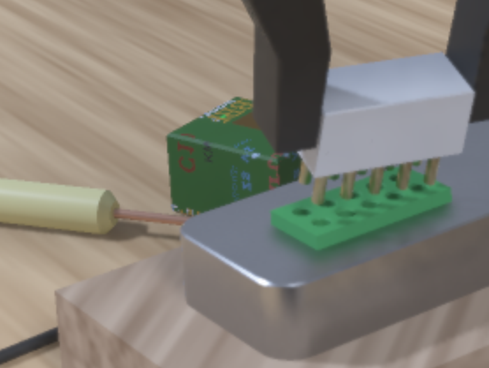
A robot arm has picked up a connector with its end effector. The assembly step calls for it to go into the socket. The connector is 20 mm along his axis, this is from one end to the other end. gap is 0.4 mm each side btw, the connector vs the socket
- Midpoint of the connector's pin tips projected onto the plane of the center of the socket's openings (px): (368,202)
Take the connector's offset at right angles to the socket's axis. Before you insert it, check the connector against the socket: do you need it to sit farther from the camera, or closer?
Farther
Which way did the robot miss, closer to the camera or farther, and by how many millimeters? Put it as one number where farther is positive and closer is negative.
-1.3 mm
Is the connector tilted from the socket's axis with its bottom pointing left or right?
Left
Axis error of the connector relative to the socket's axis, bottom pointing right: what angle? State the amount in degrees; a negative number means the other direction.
-10
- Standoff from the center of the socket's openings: 3.8 mm
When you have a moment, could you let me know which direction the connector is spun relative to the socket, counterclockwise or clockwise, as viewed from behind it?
Clockwise
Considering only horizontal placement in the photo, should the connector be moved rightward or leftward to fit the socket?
It should be moved leftward.
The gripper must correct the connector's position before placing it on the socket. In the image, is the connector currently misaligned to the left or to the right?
To the right
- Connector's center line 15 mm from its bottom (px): (380,108)
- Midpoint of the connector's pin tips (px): (367,181)
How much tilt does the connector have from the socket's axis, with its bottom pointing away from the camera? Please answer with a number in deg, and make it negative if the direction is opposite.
+15
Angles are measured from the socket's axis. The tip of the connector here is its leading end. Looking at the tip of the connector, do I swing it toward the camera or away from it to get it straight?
Toward
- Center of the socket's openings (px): (361,199)
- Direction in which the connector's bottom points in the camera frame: [-0.09, 0.86, 0.50]
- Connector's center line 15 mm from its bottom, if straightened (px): (363,95)
